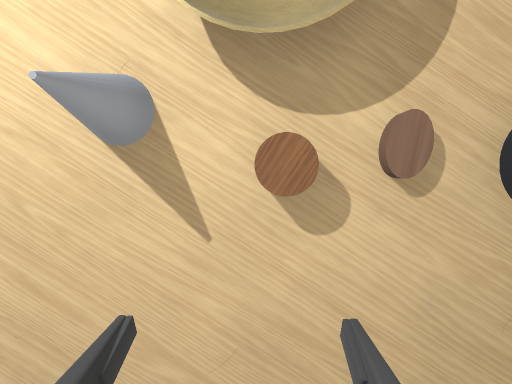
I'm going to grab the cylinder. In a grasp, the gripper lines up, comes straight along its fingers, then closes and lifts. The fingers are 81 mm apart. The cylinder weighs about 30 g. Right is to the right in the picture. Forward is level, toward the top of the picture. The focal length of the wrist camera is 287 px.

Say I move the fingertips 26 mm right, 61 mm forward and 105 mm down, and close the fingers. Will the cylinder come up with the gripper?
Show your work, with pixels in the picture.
Open fingertips: [230, 168] and [340, 168]
Their height above the table: 24 mm
Way in: clear.
The fingers overlap it by 8 mm from their tips.
Width at the pads: 45 mm
Once gripped, the pads press on it head-on.
Weight: about 30 g
Center of mass: [285, 164]
The pads can hold that.
Answer: Yes

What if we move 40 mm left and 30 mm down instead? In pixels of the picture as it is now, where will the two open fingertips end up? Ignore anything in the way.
[83, 290] and [243, 292]

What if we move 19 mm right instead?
[184, 324] and [391, 327]

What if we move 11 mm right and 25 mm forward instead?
[161, 261] and [371, 263]

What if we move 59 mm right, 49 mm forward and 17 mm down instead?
[281, 195] and [469, 196]

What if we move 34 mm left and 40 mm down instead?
[106, 282] and [256, 284]

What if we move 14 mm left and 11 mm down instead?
[115, 309] and [302, 312]
